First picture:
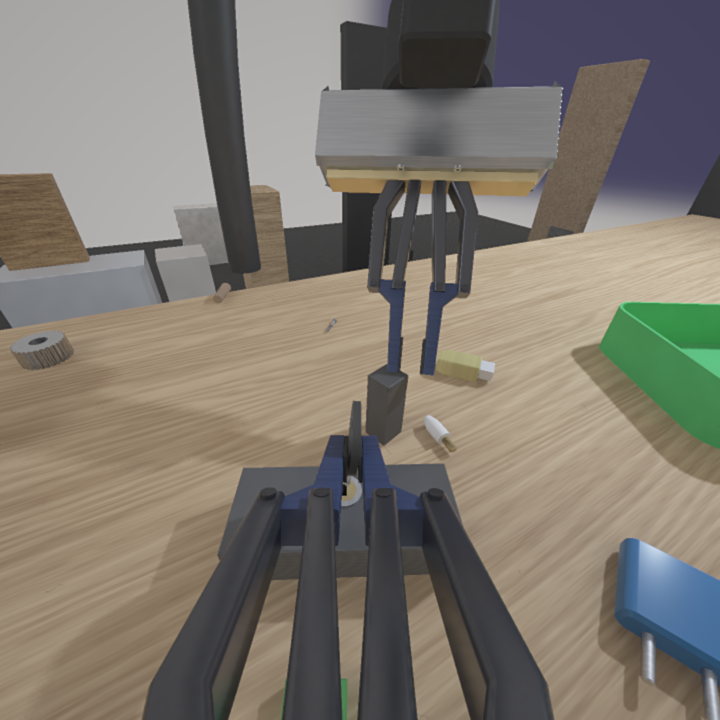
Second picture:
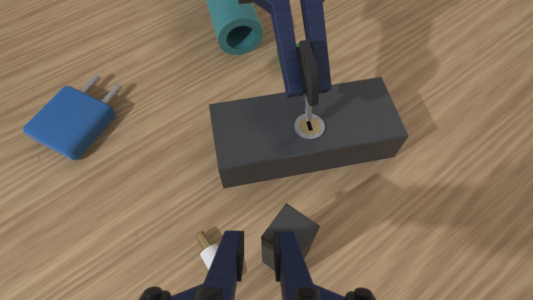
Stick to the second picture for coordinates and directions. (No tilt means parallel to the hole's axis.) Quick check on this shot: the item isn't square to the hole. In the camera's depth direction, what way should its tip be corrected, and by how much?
Away from the camera, 2°
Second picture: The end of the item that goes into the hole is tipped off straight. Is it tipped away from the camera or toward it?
toward
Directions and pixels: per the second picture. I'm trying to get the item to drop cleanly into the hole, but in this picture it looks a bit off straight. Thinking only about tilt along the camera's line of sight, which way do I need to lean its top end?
Toward the camera
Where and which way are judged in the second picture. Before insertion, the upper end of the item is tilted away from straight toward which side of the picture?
Left
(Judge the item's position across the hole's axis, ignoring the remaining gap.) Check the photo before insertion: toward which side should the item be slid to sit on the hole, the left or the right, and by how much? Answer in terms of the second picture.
The right, 1.4 mm
